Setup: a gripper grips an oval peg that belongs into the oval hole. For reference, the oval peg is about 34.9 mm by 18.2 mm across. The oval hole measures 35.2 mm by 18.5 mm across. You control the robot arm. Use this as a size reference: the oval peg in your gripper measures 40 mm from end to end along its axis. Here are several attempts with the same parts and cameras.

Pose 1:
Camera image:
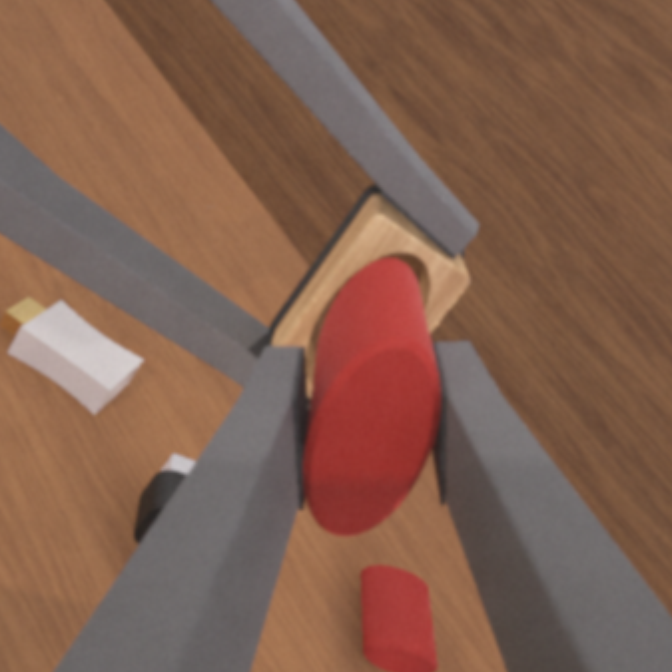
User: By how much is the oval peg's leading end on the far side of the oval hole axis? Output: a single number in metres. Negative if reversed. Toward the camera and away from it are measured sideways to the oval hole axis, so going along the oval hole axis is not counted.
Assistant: 0.0000
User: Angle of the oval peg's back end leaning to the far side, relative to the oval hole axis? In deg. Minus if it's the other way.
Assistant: 0
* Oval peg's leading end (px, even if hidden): (367, 340)

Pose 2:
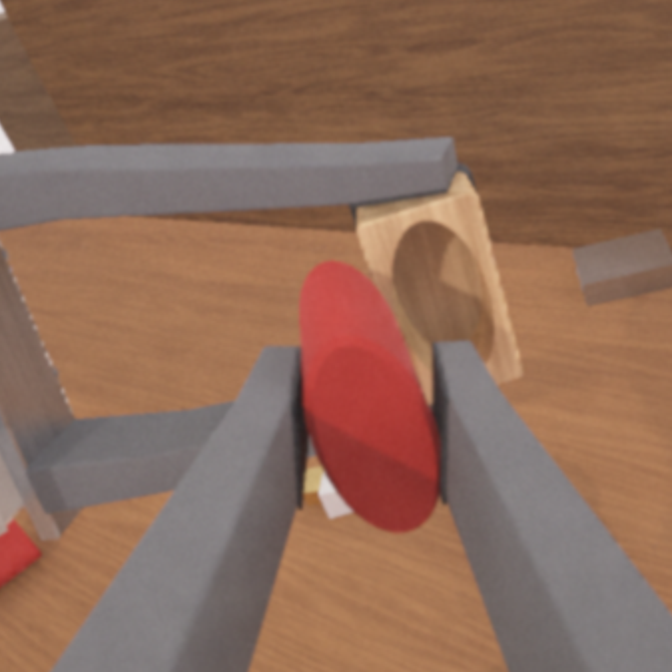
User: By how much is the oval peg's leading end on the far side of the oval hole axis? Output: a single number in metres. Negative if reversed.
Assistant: 0.0037
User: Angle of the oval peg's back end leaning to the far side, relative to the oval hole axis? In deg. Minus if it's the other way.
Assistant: 0
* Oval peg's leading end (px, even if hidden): (354, 342)

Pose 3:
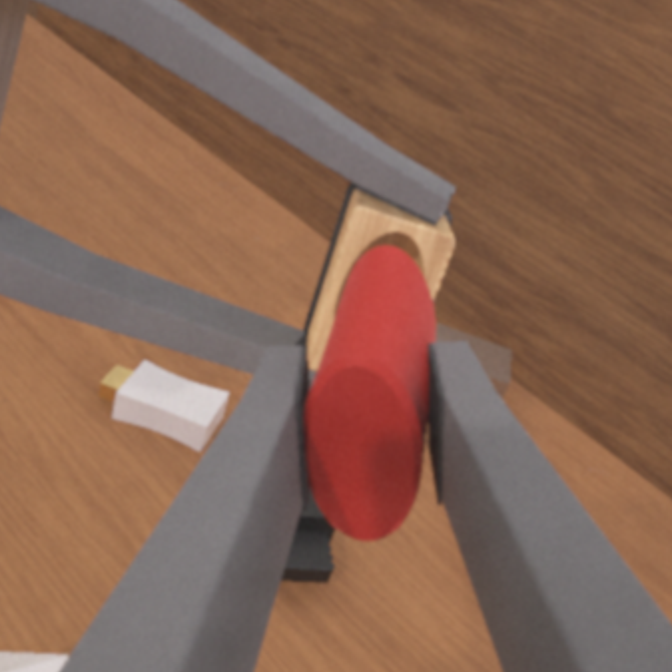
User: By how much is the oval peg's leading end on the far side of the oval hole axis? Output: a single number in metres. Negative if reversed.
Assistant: -0.0056
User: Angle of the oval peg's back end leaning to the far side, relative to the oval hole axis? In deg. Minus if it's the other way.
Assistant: 6
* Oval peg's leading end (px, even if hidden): (388, 327)

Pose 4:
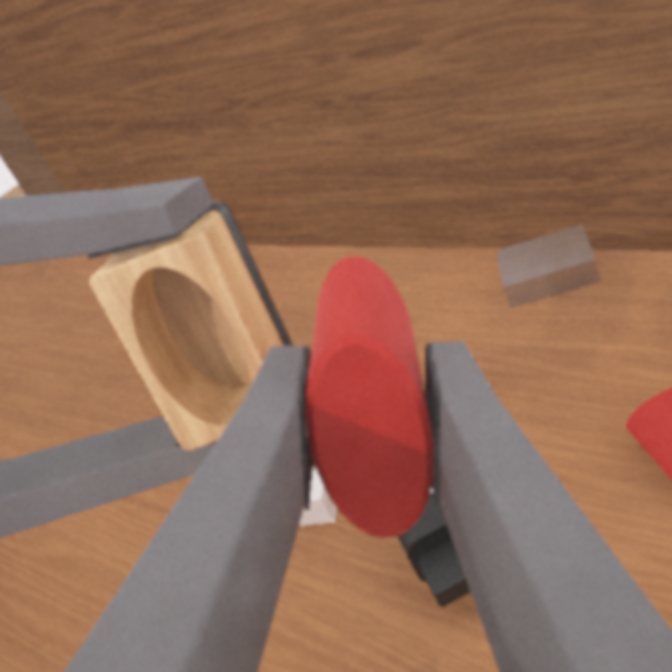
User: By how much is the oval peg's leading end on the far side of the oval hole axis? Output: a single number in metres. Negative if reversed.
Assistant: -0.0104
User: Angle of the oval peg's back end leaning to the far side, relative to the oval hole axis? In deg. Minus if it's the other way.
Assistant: 0
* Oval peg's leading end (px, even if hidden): (367, 340)

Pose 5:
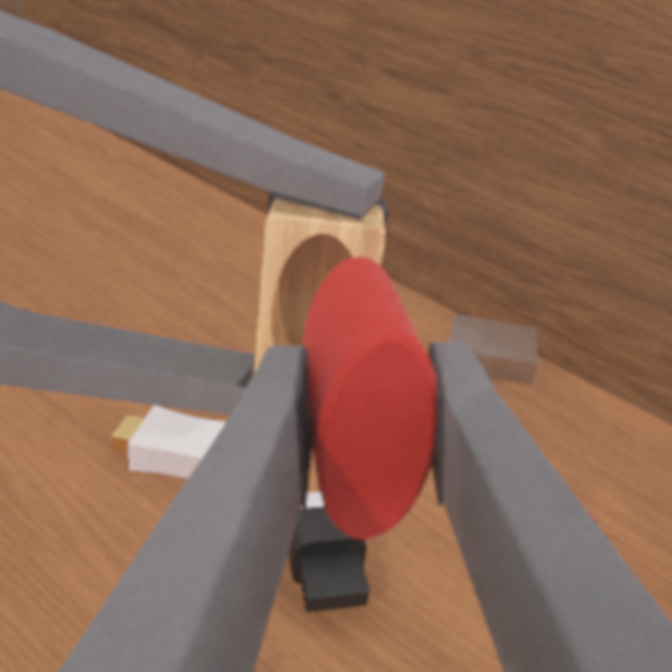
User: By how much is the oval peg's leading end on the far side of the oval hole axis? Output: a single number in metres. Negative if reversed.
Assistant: 0.0001
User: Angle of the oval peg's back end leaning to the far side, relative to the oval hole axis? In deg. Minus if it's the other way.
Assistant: -1
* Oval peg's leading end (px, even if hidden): (350, 342)

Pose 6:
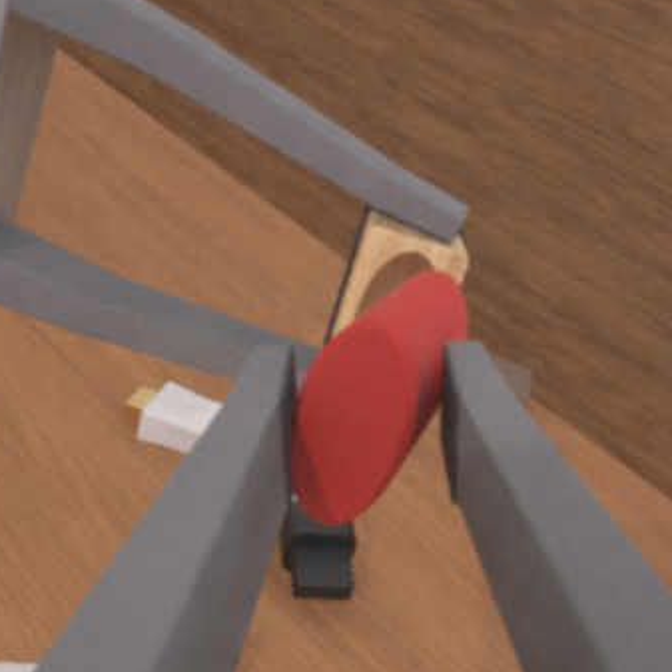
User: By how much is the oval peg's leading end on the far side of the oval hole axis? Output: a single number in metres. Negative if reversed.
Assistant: -0.0047
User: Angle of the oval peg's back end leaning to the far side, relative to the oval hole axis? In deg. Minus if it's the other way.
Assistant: -7
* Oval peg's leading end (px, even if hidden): (415, 353)
